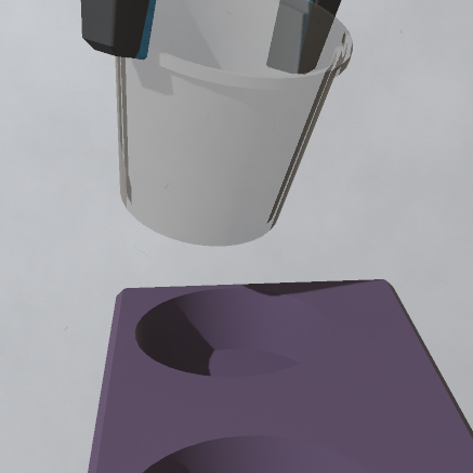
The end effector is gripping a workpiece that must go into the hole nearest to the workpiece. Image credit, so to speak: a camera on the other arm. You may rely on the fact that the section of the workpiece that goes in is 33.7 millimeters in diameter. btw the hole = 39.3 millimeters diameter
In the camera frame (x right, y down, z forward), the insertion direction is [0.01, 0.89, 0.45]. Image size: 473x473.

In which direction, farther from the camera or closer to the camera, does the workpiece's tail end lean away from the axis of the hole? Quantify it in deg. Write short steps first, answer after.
If it were straight, the workpiece would be seen about 72° from end-on
It's seen about 57° from end-on
Its tail end leans 72 - 57 = 15° closer to the camera, so its leading end points farther from the camera
Answer: 15 degrees closer
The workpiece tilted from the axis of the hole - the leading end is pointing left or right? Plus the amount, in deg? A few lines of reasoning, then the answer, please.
Leading end at (200, 197)
30 mm back along its center line: (224, 63)
If it were straight, that would be at (196, 48)
The difference has a component of 27.7 px right
At about 5.25 px/mm, that's 27.7 / 5.25 = 5.3 mm
Its tail end leans asin(5.3 / 30) = 10° that way, so its leading end points left
Answer: 10 degrees left
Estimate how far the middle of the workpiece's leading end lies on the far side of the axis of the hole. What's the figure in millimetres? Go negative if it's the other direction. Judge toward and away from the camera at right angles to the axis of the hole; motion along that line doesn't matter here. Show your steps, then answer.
Leading end at (200, 197), hole at (232, 328)
Gap along the axis ≈ 21.7 mm
Pushed straight in, it lands at (203, 291)
Its miss has a component of 37.4 px farther from the camera
Scale that way ≈ 2.04 px/mm
Offset = 37.4 / 2.04 = 18.3 mm
Answer: 18.3
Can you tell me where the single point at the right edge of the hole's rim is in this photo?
(328, 325)
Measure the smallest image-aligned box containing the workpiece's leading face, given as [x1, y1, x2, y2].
[120, 154, 278, 245]
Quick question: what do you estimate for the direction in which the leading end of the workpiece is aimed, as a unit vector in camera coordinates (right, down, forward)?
[-0.17, 0.74, 0.65]
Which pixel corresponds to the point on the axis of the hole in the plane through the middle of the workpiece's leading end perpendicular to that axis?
(230, 226)
